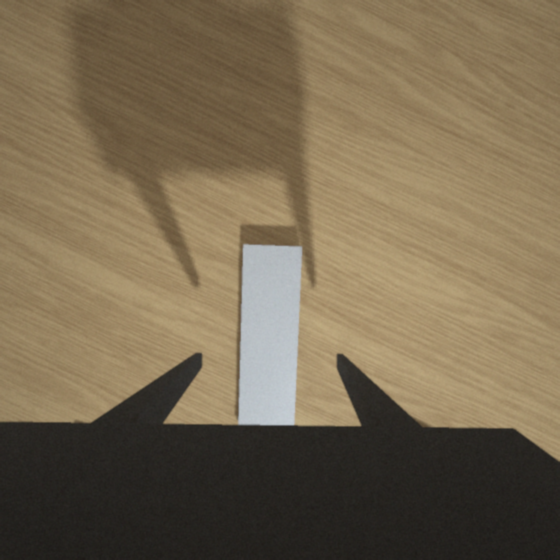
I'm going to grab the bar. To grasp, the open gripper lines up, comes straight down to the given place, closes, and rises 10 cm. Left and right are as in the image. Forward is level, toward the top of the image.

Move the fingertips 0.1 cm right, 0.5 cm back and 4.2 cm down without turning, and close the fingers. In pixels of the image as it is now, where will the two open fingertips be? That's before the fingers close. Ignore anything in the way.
(221, 344) and (326, 345)

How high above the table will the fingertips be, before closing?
0.7 cm

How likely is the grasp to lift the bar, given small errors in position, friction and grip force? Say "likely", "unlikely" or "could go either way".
likely

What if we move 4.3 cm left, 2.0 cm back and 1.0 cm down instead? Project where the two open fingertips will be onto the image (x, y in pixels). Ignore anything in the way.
(146, 381) and (270, 382)
